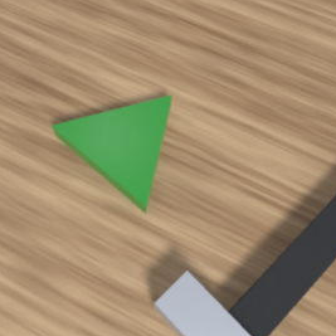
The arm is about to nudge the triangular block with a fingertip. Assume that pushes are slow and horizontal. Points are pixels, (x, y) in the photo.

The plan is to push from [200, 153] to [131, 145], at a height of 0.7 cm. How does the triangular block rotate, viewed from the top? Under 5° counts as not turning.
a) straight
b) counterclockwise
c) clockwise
a
